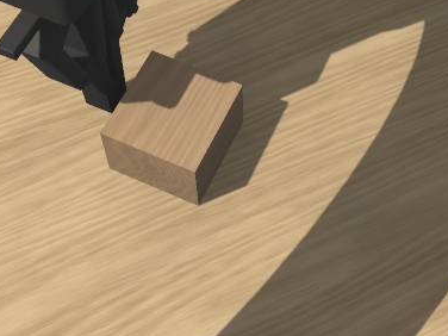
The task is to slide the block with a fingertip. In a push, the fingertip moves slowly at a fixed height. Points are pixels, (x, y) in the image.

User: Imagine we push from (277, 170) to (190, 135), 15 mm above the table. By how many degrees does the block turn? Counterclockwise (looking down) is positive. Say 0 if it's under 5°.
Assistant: 0
